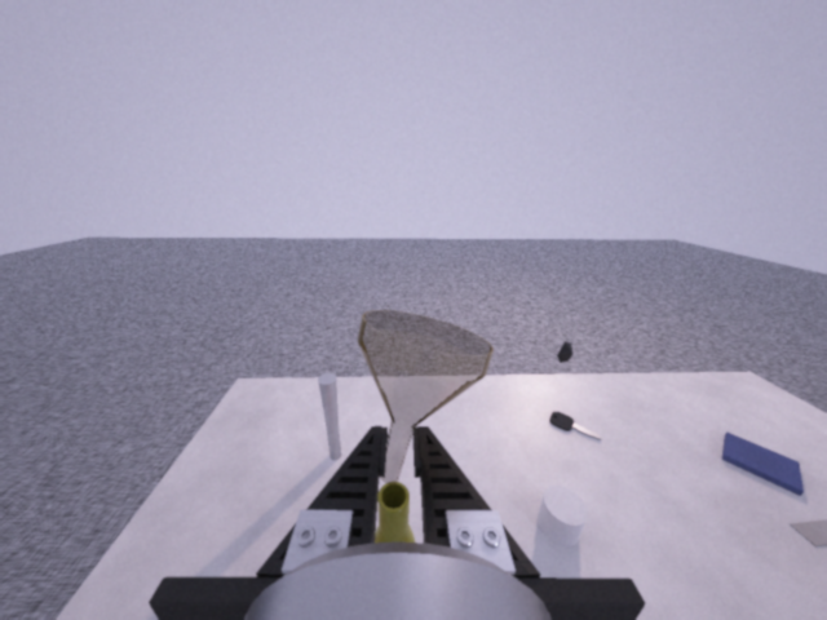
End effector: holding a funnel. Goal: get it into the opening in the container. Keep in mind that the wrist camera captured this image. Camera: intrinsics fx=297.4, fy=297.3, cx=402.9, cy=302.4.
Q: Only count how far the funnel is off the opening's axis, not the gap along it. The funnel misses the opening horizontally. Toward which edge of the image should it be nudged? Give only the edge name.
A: right

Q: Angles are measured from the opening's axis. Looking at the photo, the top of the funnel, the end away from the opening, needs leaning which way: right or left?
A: left

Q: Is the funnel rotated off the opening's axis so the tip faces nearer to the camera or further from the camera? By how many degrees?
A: nearer, 13°

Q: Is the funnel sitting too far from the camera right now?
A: No

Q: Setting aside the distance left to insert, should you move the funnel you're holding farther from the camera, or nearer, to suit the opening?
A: Farther

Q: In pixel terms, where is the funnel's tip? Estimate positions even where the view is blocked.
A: (389, 476)

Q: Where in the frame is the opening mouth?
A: (393, 495)

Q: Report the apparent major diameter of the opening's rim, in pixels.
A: 25 px

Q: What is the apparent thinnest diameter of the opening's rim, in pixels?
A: 24 px

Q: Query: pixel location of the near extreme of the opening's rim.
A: (394, 508)

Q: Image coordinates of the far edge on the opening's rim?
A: (393, 483)

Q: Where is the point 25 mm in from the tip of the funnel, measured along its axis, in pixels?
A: (401, 429)

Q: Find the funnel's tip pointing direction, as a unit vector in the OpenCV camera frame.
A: [-0.23, 0.96, 0.16]

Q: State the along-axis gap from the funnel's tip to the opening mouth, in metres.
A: 0.0195 m

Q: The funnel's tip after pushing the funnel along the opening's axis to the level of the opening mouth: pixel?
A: (389, 504)
